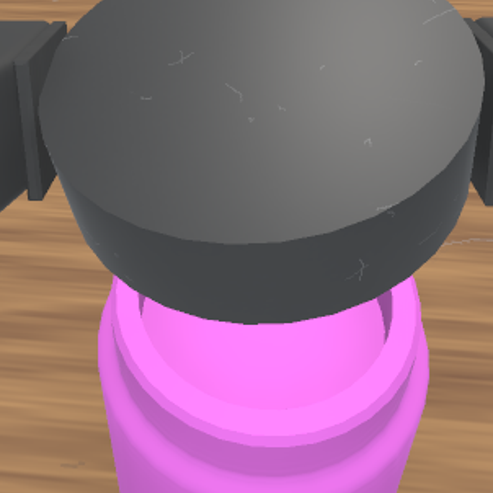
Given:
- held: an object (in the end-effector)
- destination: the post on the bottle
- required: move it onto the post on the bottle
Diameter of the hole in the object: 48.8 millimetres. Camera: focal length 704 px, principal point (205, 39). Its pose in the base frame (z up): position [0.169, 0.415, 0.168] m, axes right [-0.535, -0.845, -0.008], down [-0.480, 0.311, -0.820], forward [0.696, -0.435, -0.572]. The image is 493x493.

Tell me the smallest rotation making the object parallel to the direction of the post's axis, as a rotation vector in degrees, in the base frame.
[8, -1, 0]

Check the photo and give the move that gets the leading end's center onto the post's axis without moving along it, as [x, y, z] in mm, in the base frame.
[-1.8, -0.3, 0.0]

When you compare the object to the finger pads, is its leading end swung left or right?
Right

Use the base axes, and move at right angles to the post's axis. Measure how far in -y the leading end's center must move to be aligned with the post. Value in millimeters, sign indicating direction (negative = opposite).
0.3

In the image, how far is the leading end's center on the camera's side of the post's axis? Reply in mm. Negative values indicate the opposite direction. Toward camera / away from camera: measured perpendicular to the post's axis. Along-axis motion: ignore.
-1.3

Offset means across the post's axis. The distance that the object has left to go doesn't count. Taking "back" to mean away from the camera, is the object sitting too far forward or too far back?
too far back

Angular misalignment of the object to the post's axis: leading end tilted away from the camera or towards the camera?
Away

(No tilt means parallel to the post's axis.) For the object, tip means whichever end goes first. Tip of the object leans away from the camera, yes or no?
Yes

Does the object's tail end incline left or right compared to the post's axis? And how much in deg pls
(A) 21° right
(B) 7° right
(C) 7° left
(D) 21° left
C

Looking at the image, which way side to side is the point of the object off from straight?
Right
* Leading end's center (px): (262, 141)
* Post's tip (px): (264, 283)
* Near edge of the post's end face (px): (256, 434)
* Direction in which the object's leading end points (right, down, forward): [0.13, 0.78, 0.62]
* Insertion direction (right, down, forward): [0.01, 0.82, 0.57]
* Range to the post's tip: 11.7 cm
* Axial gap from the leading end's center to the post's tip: 28.9 mm
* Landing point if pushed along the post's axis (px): (255, 276)
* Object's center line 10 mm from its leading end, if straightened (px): (265, 82)
